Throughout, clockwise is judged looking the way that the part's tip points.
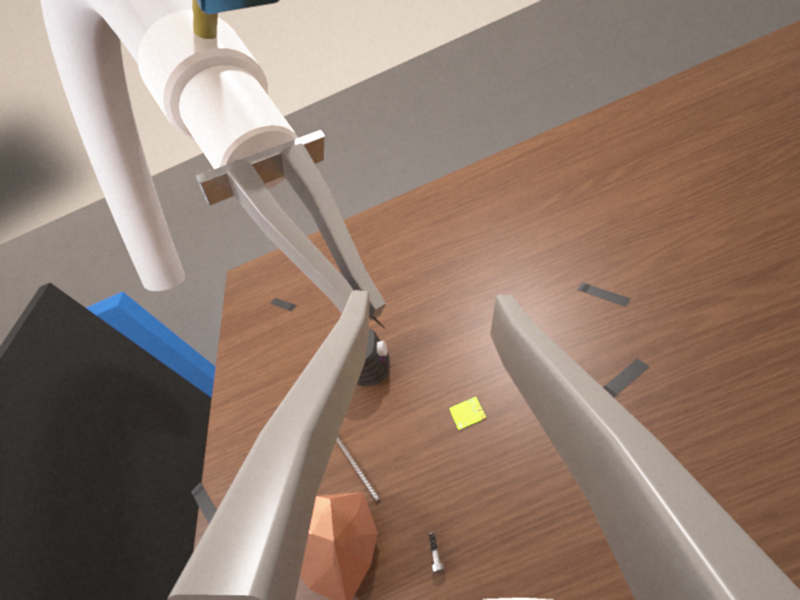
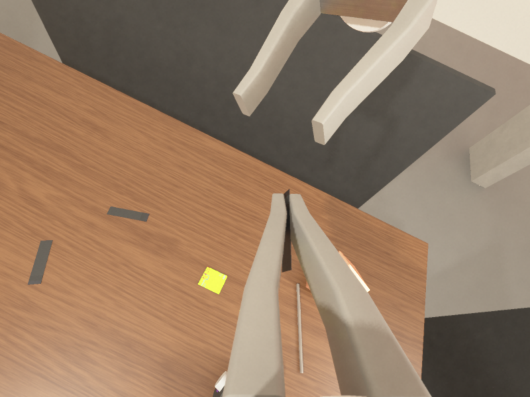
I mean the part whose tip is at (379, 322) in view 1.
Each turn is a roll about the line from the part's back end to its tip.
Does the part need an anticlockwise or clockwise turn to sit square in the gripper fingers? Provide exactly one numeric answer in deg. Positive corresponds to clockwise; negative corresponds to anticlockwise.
-20.1
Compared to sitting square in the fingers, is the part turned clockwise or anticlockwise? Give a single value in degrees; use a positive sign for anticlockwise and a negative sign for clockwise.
-20.1
